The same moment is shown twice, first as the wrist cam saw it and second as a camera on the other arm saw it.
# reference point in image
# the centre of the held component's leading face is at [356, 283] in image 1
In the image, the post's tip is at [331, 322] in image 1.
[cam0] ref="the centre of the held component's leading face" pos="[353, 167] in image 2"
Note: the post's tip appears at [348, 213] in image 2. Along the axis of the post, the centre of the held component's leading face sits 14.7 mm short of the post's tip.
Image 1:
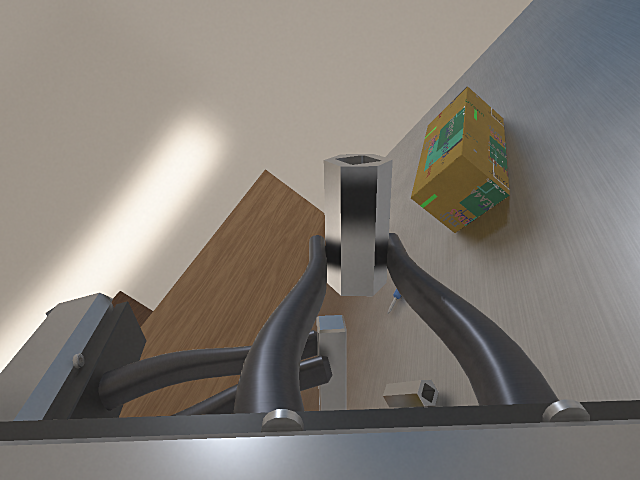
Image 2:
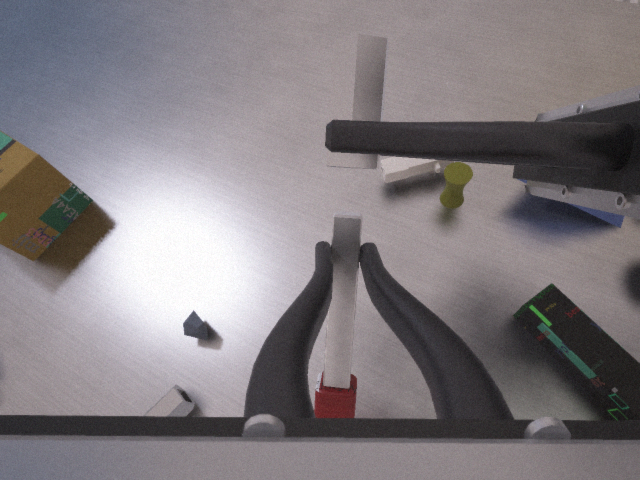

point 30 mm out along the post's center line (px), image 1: [329, 240]
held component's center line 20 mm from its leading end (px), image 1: [357, 224]
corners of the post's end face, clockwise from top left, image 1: [318, 316], [341, 314], [344, 328], [319, 329]
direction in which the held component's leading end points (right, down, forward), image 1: [0.02, 0.92, 0.39]
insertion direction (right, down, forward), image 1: [0.02, 0.92, 0.39]
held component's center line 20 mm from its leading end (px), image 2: [357, 106]
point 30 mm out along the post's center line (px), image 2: [354, 118]
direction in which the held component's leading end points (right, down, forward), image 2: [-0.05, 0.98, 0.21]
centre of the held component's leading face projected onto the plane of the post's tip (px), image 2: [350, 210]
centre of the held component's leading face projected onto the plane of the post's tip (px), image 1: [355, 321]
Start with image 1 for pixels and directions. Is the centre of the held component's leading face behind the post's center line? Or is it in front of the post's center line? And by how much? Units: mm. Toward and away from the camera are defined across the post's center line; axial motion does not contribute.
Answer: 0.6 mm behind
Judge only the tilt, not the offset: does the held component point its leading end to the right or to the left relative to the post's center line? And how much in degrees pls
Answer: 0°
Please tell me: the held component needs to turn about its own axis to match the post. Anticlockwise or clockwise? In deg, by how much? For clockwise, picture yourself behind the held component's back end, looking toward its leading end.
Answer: 24° clockwise
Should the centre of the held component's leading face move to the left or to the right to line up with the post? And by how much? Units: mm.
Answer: 8.2 mm left
